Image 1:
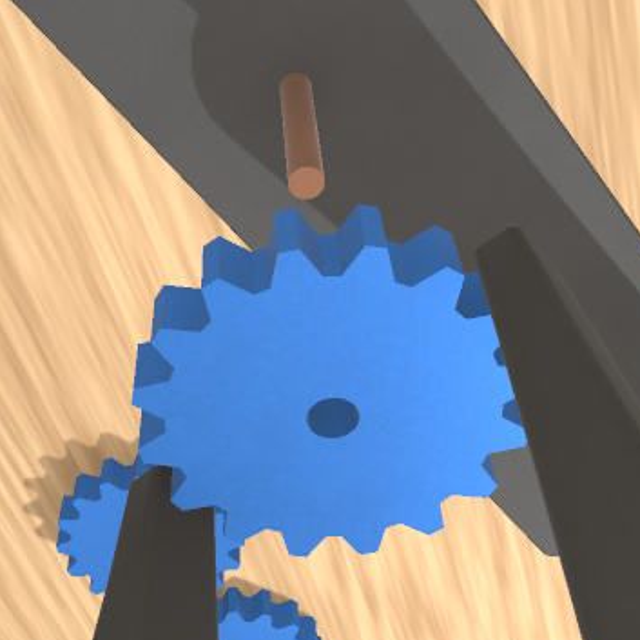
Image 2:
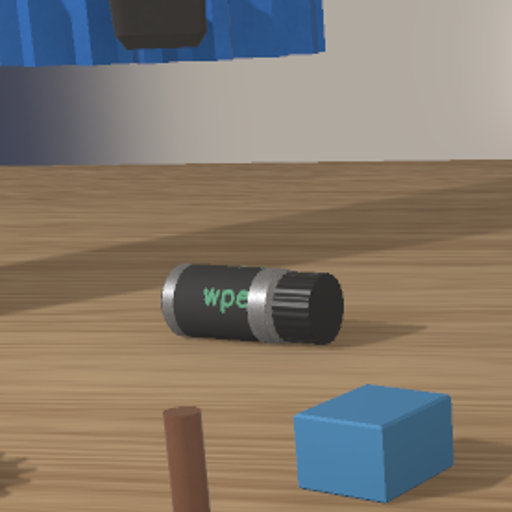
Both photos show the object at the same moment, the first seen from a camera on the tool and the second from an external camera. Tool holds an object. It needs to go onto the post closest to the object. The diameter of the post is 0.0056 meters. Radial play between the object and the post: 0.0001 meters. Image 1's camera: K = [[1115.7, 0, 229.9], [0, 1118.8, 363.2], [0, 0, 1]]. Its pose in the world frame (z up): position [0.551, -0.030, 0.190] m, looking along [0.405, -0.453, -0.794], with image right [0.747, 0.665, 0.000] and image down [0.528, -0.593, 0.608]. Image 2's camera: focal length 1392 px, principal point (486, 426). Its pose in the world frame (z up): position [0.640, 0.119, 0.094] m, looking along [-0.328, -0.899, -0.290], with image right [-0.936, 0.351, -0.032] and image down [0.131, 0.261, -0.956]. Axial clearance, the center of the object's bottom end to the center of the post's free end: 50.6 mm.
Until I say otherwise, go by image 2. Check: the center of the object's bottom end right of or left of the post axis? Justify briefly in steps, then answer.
Leading end at (164, 57), post at (181, 411)
Gap along the axis ≈ 50.6 mm
Pushed straight on, it lands at (198, 412)
Its miss has a component of 16.1 px right
Scale that way ≈ 6.9 px/mm
Offset = 16.1 / 6.9 = 2.3 mm
Answer: Right
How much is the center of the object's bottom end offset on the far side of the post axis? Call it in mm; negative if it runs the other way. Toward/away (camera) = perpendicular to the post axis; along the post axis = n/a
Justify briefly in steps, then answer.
Image 2: leading end at (164, 57), post at (181, 411)
Image 1: leading end at (327, 372), post at (306, 183)
Let g be the gap along the axis, d the offset away from image 2's camera, and s the offset to the right in image 2
s ≈ 2.3 mm
In image 2 it looks 48.3 mm out along the axis: 0.96 g + 0.27 d = 48.3
In image 1 it looks 0.0 mm across the axis (right is positive): -0.84 d - 0.54 s = 0.0
Solving: g = 50.7 mm, d = -1.5 mm
Answer: -1.5
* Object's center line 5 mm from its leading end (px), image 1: (330, 400)
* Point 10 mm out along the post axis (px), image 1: (310, 216)
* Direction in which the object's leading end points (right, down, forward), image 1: [0.00, -0.61, 0.79]
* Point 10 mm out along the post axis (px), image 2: (175, 345)
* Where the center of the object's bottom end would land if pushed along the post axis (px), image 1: (304, 167)
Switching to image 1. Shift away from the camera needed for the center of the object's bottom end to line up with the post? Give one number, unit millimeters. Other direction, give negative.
+2.8
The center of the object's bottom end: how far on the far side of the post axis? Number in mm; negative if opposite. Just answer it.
-2.8
